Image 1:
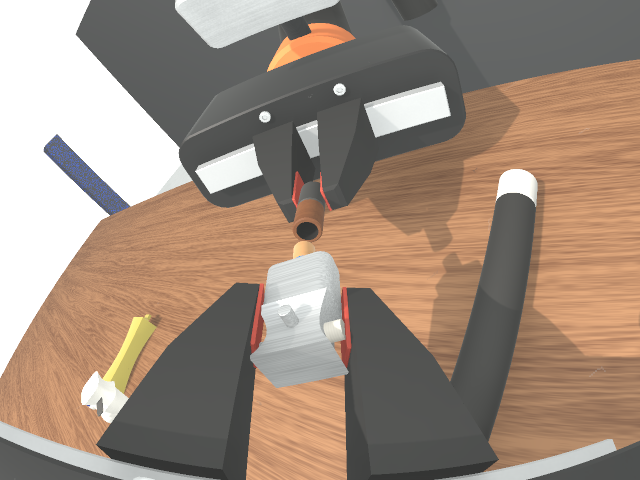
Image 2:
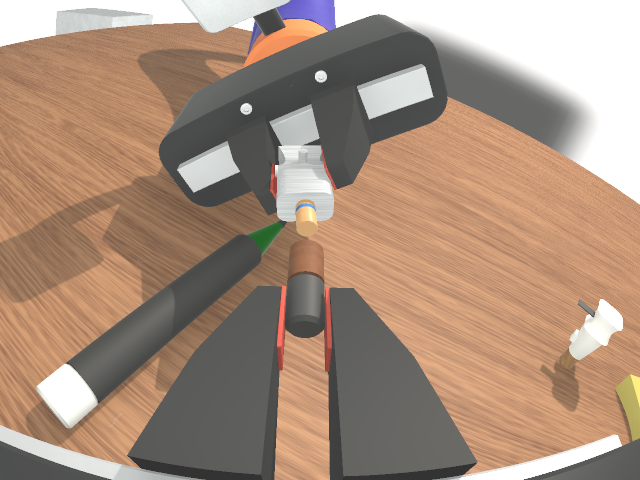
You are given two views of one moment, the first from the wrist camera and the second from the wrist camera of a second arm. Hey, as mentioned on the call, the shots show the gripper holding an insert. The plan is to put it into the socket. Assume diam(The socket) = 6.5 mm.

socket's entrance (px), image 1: (307, 231)
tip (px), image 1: (304, 249)
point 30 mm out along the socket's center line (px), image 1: (295, 306)
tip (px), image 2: (307, 228)
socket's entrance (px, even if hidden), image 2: (306, 251)
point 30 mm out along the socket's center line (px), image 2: (308, 184)
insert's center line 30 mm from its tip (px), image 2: (302, 171)
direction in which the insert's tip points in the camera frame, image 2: [0.07, 0.67, -0.74]
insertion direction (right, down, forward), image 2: [0.00, 0.68, -0.73]
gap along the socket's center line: 8.6 mm
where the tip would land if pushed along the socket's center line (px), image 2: (306, 251)
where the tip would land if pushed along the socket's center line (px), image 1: (307, 231)
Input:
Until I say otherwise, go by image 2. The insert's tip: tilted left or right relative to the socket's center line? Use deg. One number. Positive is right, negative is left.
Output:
+4
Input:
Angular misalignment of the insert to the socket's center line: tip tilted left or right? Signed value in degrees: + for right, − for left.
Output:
+4
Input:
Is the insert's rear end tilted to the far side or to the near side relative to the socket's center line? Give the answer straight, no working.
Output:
far side
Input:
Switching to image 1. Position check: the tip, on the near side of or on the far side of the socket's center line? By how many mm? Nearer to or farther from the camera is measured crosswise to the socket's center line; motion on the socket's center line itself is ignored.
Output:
0.0 mm
